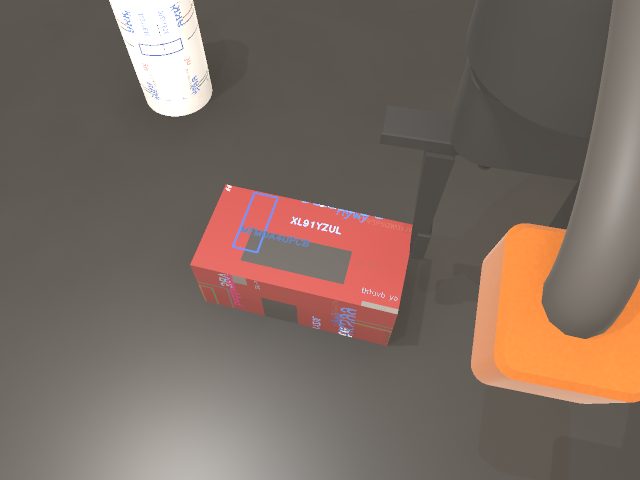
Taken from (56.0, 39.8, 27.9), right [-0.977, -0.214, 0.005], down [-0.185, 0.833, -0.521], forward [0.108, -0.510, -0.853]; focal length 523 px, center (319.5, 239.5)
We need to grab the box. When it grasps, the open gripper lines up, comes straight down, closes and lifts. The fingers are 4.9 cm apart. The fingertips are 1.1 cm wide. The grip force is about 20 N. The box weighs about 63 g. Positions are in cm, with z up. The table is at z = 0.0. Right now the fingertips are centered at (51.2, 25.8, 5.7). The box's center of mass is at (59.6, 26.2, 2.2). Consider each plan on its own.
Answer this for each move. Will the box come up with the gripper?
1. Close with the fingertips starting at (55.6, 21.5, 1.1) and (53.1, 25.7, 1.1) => No.
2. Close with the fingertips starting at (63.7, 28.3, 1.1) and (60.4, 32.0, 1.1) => No.
